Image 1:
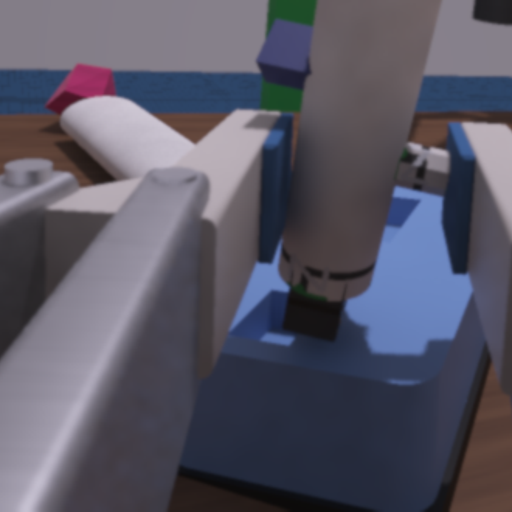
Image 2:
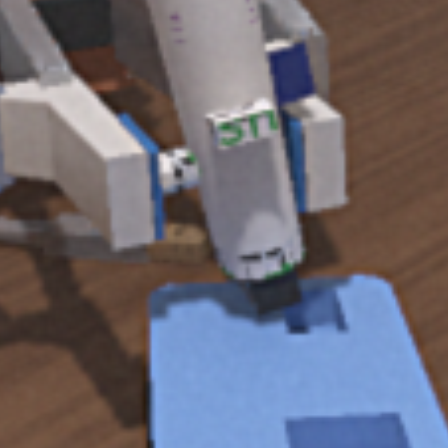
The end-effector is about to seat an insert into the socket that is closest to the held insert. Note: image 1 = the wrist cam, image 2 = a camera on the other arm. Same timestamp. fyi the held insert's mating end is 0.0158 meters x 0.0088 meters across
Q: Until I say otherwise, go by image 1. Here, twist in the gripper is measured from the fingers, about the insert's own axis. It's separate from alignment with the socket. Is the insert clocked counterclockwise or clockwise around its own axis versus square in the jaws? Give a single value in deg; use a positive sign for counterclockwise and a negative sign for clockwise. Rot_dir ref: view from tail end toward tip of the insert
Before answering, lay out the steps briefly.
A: Across its tip, its midline runs from (292, 306) to (341, 318)
Square in the fingers, that would run from (292, 308) to (341, 317)
So it's rolled about 6° clockwise
Answer: -6
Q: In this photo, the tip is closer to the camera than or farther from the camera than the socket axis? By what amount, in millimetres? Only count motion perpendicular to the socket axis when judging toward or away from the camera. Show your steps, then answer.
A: Image 1: tip at (317, 312), socket at (279, 315)
Image 2: tip at (269, 293), socket at (312, 310)
Let g be the gap along the axis, d the offset away from image 1's camera, and s the offset to the right in image 1
s ≈ 6.4 mm
In image 1 it looks 0.2 mm out along the axis: 0.9 g + 0.45 d - 0.01 s = 0.2
In image 2 it looks 3.1 mm out along the axis: 0.9 g - 0.38 d - 0.21 s = 3.1
Solving: g = 2.8 mm, d = -5.0 mm
Answer: 5.0 mm closer
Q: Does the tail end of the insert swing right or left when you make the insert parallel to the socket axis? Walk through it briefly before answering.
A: Tip at (317, 312)
50 mm back along its center line: (375, 22)
If it were straight, that would be at (319, 14)
The difference has a component of 54.6 px right
At about 6.43 px/mm, that's 54.6 / 6.43 = 8.5 mm
Its tail end leans asin(8.5 / 50) = 10° that way, so its tip points left
Answer: left
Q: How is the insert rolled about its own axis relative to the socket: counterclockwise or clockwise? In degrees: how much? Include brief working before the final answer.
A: Across its tip, its midline runs from (292, 306) to (341, 318)
Matched to the socket, that would run from (294, 304) to (340, 320)
So it's rolled about 10° counterclockwise
Answer: 10 degrees counterclockwise
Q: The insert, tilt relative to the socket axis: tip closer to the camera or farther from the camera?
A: farther
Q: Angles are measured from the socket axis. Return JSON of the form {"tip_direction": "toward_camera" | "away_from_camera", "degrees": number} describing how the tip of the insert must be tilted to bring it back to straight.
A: {"tip_direction": "toward_camera", "degrees": 4}
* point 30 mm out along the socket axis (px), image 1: (279, 147)
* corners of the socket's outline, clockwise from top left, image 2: (278, 291), (335, 288), (349, 331), (288, 334)
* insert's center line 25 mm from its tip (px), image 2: (241, 171)
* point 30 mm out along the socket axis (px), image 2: (310, 159)
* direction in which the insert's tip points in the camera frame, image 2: [0.21, 0.95, 0.23]
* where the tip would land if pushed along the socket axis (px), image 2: (269, 307)
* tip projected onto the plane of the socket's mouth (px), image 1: (316, 328)
